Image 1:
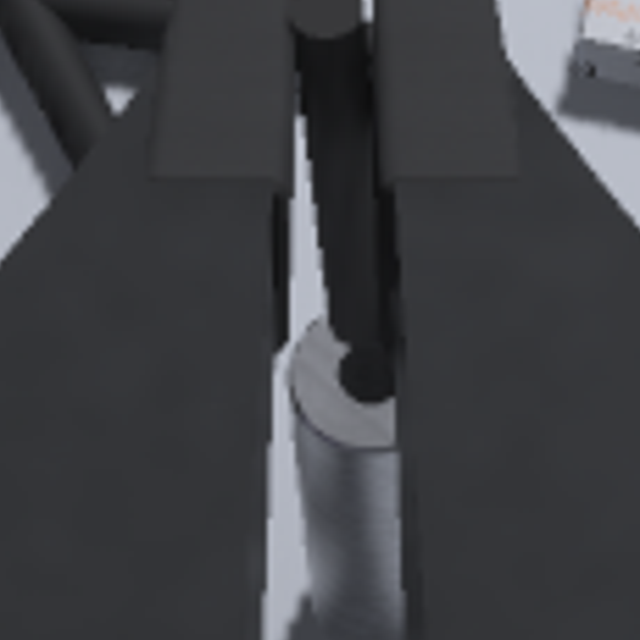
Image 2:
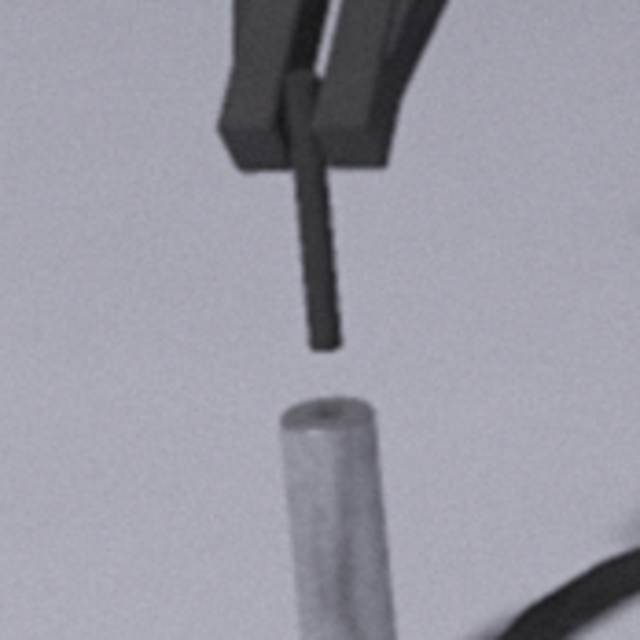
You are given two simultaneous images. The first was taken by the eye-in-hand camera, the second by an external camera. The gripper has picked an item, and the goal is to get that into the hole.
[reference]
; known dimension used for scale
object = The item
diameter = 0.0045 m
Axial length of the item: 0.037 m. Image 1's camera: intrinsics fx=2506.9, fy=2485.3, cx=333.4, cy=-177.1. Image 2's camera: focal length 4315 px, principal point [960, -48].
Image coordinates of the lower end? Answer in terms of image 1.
[360, 319]
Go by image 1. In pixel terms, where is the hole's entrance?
[371, 373]
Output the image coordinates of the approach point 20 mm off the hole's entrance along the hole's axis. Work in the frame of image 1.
[366, 246]
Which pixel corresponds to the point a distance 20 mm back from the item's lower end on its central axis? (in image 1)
[343, 162]
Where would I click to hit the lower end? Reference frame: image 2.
[326, 346]
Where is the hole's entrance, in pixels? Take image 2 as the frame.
[327, 412]
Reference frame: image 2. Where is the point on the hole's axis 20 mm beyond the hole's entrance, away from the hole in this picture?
[313, 264]
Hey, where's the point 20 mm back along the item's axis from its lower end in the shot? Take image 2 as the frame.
[313, 200]
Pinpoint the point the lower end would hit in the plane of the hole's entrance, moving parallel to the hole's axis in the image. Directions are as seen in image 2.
[332, 412]
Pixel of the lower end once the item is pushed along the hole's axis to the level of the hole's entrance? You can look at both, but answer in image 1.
[362, 373]
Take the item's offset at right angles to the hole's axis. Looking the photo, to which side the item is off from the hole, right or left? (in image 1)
Left
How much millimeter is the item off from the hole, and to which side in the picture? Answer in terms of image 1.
1 mm to the left
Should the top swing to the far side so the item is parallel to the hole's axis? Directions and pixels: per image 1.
No
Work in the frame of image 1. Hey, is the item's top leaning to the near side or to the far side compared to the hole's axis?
Far side
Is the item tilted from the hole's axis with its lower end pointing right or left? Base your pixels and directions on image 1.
Right
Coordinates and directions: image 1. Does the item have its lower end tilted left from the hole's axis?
No
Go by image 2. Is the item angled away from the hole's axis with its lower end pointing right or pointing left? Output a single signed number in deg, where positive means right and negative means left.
0
